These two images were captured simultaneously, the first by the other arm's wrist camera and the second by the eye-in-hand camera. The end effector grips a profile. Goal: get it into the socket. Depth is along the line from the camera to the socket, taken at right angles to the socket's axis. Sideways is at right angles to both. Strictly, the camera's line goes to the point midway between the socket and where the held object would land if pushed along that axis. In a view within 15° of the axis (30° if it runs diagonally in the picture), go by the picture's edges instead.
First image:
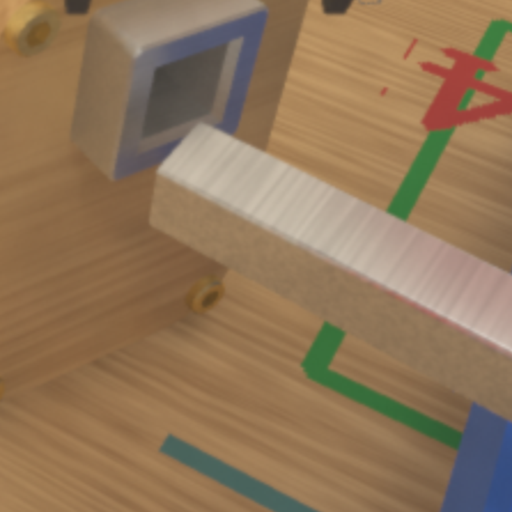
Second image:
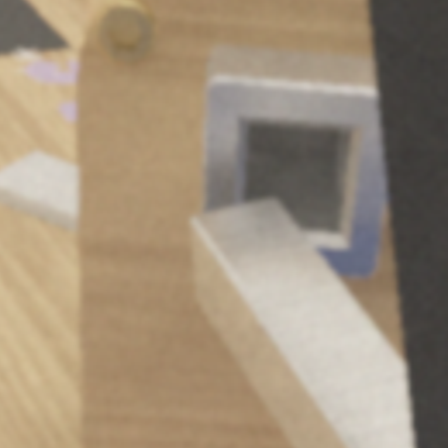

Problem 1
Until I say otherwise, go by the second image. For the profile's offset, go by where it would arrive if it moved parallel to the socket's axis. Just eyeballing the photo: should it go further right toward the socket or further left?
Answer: It should go further right.
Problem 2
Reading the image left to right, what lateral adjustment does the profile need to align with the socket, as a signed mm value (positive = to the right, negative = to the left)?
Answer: +6.2 mm
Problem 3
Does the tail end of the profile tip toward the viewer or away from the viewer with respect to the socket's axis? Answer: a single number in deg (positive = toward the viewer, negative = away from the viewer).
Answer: -1.3
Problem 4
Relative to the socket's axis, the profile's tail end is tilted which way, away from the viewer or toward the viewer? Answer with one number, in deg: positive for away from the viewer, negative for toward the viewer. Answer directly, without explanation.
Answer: 1.3
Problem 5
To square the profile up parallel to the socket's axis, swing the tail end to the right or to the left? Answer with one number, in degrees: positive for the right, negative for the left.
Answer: -21.1
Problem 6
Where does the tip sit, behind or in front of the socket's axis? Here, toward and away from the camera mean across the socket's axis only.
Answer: Behind
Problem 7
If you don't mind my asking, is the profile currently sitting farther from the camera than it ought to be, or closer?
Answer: farther
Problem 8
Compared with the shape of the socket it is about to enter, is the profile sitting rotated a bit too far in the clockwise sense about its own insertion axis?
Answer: No
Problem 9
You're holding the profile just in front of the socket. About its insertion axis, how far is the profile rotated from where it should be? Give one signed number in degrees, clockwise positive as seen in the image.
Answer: -7.2°
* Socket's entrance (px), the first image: [189, 96]
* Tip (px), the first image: [175, 173]
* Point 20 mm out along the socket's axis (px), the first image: [306, 200]
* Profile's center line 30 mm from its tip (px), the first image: [421, 301]
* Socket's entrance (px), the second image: [295, 184]
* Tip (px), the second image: [237, 251]
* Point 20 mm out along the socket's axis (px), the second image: [296, 274]
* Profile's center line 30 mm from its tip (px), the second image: [341, 398]
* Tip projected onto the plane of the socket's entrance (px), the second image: [238, 225]
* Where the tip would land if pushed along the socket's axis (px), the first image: [143, 142]
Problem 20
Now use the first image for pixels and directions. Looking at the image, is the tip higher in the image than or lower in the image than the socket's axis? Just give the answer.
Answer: Lower
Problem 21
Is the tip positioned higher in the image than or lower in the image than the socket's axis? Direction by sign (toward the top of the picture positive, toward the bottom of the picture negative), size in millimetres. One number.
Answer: -7.8
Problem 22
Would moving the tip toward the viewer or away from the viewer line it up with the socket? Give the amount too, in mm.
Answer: Away, 0.2 mm
